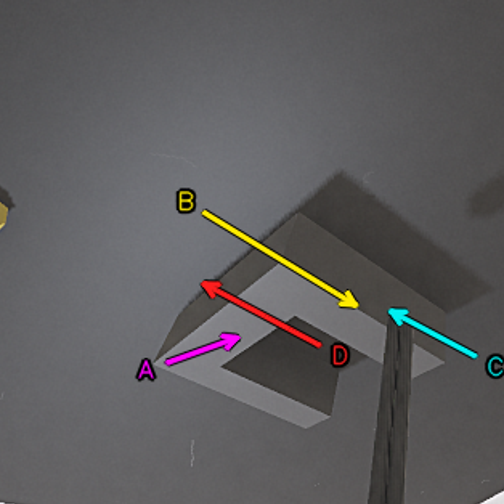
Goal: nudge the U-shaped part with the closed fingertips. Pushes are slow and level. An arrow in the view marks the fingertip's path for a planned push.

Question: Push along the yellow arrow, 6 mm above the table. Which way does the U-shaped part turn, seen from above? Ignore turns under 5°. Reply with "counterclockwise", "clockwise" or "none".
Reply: clockwise
